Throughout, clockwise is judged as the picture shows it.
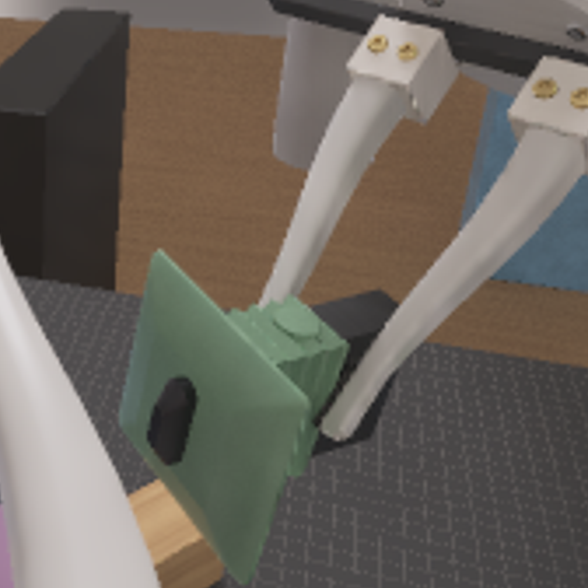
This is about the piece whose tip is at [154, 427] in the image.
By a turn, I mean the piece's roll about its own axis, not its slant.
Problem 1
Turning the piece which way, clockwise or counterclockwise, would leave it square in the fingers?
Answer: counterclockwise
